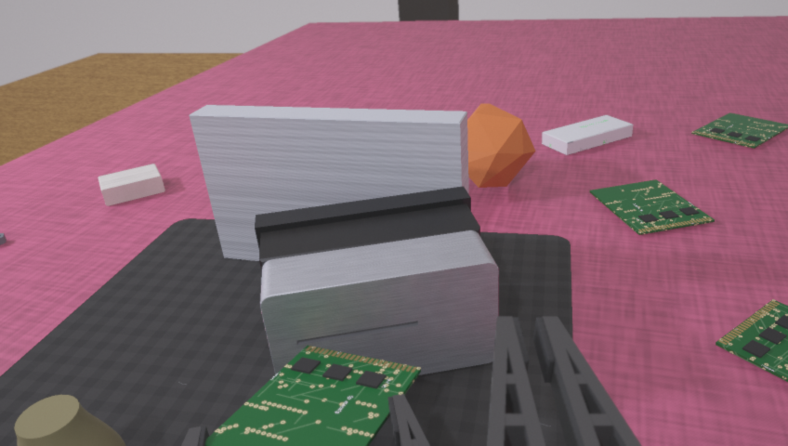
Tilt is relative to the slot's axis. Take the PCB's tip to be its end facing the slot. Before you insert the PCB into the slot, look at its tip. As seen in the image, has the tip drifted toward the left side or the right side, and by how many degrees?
The right side, 32 degrees
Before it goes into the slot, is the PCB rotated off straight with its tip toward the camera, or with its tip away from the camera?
It's rotated with its tip away from the camera.
